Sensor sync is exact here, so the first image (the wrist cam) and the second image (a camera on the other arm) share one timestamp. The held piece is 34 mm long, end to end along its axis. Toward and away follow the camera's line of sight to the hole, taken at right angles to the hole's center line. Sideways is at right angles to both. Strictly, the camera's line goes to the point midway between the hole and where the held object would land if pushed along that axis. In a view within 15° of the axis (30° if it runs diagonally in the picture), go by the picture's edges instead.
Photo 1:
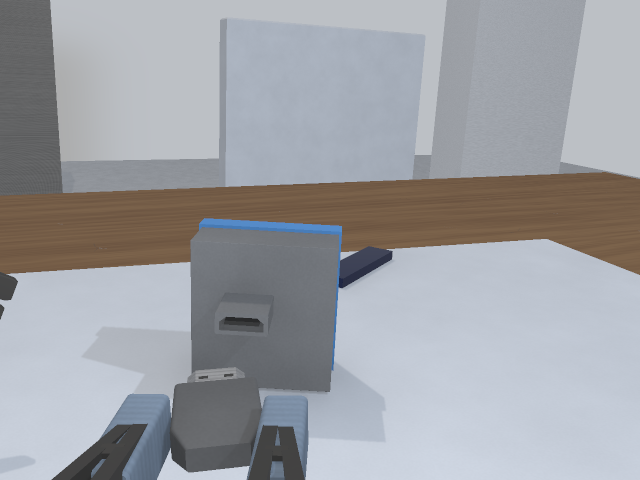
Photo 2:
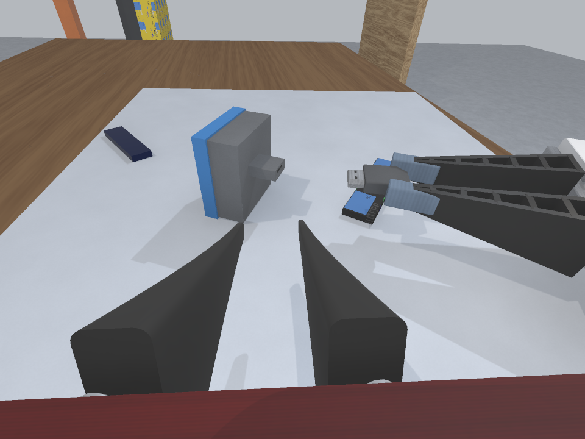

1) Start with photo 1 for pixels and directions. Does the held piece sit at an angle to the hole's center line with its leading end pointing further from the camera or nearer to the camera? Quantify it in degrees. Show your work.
Leading end at (216, 376)
30 mm back along its center line: (218, 445)
If it were straight, that would be at (187, 448)
The difference has a component of 11.3 px nearer to the camera
At about 4.26 px/mm, that's 11.3 / 4.26 = 2.7 mm
Its rear end leans asin(2.7 / 30) = 5° that way, so its leading end points further from the camera
Answer: 5 degrees further
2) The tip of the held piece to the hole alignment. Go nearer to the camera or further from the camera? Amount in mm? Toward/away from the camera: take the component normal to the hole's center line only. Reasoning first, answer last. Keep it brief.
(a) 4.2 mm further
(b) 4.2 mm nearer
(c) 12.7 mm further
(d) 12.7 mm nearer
Photo 1: leading end at (216, 376), hole at (241, 324)
Photo 2: leading end at (347, 177), hole at (280, 169)
Let g be the gap along the axis, d the offset away from photo 1's camera, and s the offset to the right in photo 1
s ≈ -1.3 mm
In photo 1 it looks 14.1 mm out along the axis: 0.43 g + 0.9 d + 0.01 s = 14.1
In photo 2 it looks 39.3 mm out along the axis: 0.96 g + 0.06 d + 0.27 s = 39.3
Solving: g = 41.6 mm, d = -4.2 mm
Answer: a
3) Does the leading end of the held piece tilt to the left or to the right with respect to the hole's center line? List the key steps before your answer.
Leading end at (216, 376)
30 mm back along its center line: (218, 445)
If it were straight, that would be at (187, 448)
The difference has a component of 27.6 px to the right
At about 4.95 px/mm, that's 27.6 / 4.95 = 5.6 mm
Its rear end leans asin(5.6 / 30) = 11° that way, so its leading end points to the left
Answer: left
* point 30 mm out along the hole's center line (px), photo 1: (224, 369)
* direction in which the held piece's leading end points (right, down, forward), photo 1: [-0.18, -0.25, 0.95]
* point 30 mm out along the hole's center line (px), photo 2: (327, 179)
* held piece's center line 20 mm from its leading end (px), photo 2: (382, 179)
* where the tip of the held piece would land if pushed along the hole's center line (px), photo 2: (280, 164)
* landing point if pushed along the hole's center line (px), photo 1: (241, 312)
